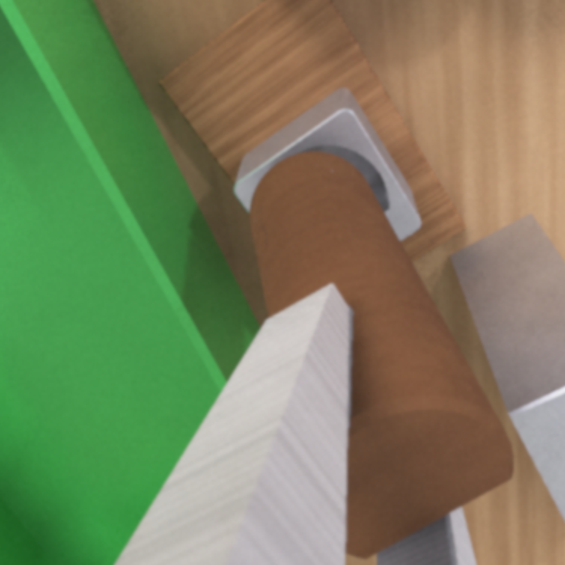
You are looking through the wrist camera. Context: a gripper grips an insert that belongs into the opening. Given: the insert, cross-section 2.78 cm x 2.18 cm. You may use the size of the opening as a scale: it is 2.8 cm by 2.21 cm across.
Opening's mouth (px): [328, 207]
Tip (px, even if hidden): [312, 213]
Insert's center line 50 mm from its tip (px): [351, 321]
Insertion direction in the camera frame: [-0.05, -0.55, 0.84]
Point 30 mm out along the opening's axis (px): [330, 255]
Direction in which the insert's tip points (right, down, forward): [-0.19, -0.59, 0.79]
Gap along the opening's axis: 7.6 mm
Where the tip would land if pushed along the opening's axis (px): [312, 202]

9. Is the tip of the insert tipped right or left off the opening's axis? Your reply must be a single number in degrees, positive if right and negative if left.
-8

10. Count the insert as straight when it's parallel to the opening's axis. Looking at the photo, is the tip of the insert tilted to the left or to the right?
To the left.

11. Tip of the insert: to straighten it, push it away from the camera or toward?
Away

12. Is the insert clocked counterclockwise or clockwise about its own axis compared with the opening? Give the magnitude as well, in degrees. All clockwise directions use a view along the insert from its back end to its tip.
Clockwise, 2 degrees

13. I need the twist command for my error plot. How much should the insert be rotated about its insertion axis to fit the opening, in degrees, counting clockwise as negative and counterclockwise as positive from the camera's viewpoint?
2°

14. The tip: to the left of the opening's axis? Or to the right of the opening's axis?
Left

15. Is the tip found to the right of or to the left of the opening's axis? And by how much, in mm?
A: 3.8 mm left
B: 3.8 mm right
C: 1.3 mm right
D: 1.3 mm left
A

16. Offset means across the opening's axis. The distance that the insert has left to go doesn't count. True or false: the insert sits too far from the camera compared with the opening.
False

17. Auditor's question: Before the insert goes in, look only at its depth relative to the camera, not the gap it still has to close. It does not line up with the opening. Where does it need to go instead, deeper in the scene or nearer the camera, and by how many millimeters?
Deeper in the scene, 1.2 mm
